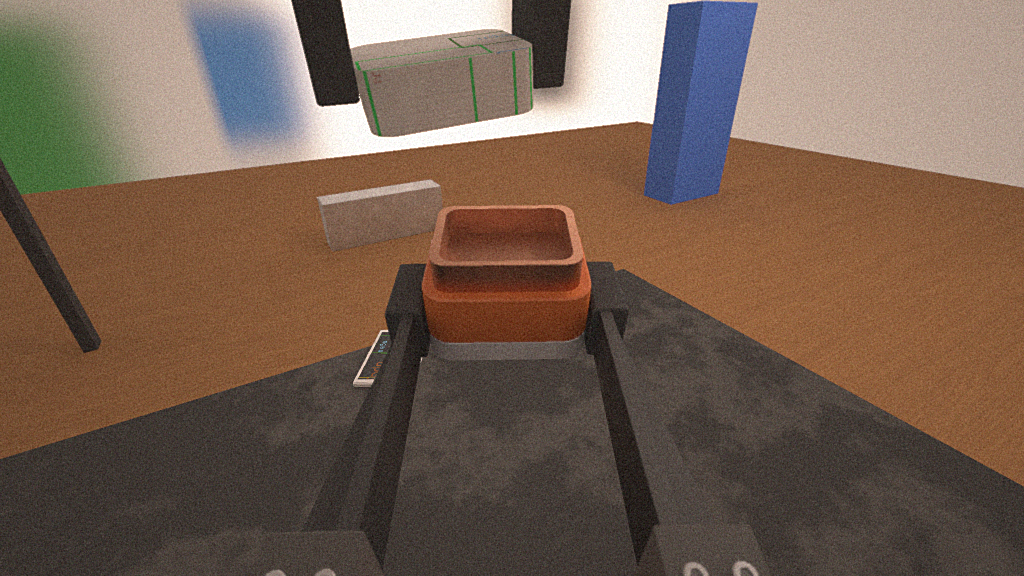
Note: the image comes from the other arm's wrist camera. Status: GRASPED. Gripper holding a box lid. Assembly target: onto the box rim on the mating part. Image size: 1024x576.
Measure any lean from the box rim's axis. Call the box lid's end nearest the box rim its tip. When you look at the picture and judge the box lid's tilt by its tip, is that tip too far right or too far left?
The tip is too far right.
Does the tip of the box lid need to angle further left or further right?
Further left
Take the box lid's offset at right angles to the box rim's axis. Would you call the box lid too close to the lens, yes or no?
No
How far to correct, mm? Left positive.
-15.8 mm
